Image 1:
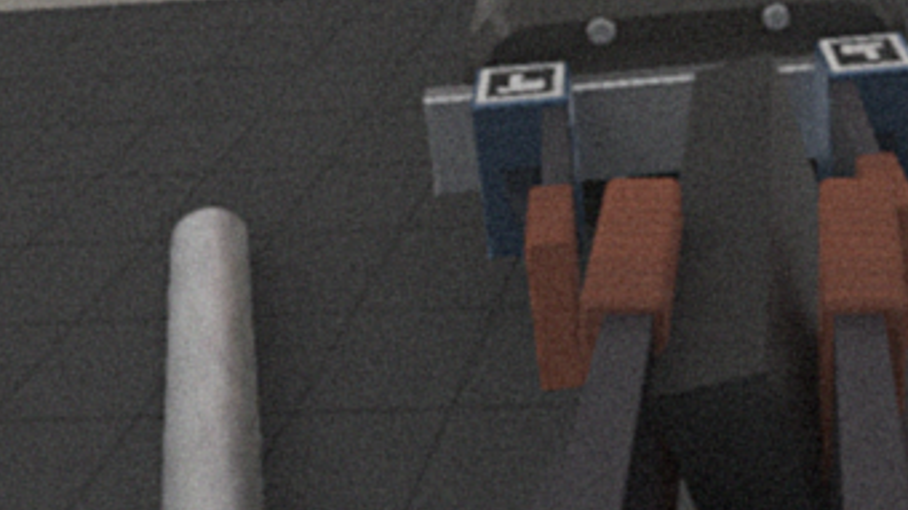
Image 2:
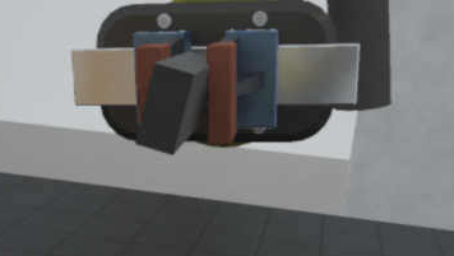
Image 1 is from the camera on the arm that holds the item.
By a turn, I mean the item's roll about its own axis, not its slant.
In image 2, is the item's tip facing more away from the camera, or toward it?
toward
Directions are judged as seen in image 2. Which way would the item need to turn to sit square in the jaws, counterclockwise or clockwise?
counterclockwise
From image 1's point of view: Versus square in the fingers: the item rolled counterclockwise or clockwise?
counterclockwise
